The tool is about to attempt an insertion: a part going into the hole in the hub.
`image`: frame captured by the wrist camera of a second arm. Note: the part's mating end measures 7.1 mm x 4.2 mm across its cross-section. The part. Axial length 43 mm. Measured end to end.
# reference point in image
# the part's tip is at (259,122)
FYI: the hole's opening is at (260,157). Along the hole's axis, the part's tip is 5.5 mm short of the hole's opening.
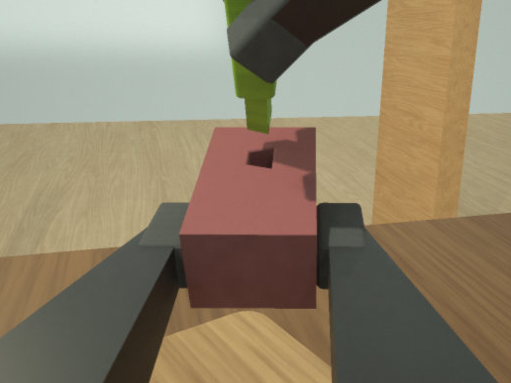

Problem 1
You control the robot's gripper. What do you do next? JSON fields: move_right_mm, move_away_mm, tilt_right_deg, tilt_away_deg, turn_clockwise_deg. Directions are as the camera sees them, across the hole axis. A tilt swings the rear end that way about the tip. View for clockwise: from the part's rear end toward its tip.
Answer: {"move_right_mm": -0.1, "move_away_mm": -3.8, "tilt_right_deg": 1, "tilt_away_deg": 12, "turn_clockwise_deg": -2}
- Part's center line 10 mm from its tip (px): (256,79)
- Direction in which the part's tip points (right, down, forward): [0.00, 0.73, 0.68]
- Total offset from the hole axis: 0.38 cm
